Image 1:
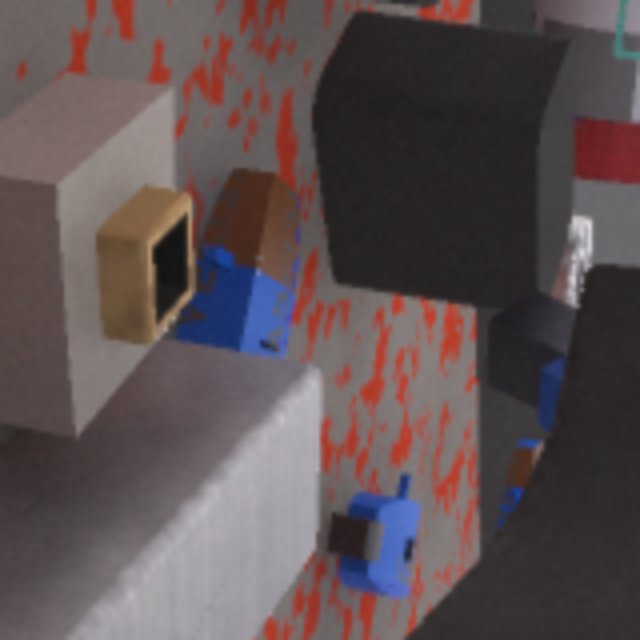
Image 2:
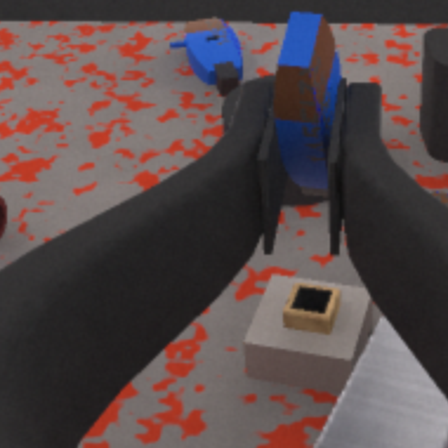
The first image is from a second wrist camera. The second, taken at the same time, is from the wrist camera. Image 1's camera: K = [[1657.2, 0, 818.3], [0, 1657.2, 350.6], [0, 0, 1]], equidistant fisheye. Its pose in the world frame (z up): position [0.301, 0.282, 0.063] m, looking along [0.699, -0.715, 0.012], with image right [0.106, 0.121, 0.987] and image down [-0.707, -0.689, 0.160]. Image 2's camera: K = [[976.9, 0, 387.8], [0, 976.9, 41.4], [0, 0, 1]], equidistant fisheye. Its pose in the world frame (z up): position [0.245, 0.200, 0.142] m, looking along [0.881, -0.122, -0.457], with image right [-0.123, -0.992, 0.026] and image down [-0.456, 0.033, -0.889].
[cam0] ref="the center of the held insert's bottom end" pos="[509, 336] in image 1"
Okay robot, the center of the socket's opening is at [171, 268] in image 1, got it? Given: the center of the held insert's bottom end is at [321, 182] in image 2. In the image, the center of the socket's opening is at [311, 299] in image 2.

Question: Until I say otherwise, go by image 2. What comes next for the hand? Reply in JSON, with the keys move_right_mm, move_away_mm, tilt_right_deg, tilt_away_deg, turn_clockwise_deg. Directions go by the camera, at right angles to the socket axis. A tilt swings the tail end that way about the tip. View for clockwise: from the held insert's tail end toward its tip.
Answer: {"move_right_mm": -2.2, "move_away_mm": -1.1, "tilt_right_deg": 4, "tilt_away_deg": 24, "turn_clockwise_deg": 2}

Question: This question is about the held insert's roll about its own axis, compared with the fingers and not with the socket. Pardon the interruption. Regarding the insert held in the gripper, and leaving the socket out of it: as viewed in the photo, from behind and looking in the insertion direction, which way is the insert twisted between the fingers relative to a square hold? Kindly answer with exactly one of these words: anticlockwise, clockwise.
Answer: clockwise

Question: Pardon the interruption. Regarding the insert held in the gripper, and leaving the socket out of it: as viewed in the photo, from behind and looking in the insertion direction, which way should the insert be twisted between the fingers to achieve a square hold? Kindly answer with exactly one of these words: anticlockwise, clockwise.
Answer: anticlockwise
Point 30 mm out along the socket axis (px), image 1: [545, 330]
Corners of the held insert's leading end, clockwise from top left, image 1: [488, 317], [535, 289], [530, 353], [484, 383]
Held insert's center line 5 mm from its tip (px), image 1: [562, 360]
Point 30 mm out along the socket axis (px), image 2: [308, 172]
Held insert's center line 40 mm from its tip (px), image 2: [300, 41]
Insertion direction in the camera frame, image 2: [-0.03, 0.89, 0.46]
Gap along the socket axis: 27.0 mm
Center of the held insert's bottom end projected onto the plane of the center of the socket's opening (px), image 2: [323, 295]
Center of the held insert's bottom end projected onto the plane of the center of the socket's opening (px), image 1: [180, 281]
